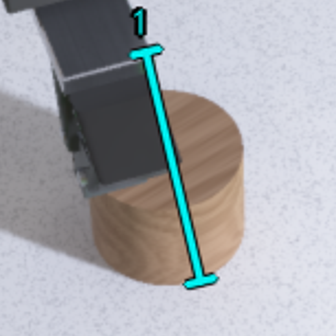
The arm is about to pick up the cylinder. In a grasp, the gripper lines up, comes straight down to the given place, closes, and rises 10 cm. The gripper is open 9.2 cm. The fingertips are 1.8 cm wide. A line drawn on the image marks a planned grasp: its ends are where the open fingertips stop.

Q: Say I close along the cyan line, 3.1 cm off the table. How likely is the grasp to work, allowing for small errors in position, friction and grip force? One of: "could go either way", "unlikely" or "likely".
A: likely
